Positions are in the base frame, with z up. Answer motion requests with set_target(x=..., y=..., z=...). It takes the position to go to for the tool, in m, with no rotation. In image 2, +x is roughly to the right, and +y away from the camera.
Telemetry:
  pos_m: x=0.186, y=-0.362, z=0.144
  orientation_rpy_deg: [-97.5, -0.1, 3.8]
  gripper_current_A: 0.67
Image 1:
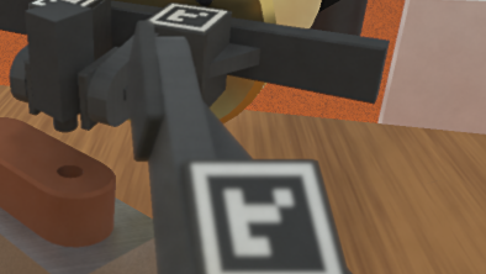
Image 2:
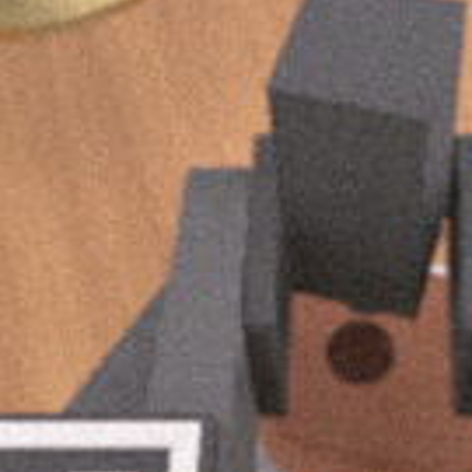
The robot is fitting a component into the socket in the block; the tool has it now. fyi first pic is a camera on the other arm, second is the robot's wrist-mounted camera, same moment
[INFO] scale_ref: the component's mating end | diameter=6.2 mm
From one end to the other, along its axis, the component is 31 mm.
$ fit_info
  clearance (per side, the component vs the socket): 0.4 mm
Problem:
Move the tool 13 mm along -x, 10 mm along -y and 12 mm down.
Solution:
set_target(x=0.173, y=-0.372, z=0.132)

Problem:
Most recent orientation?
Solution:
[-97.5, -0.1, 3.8]
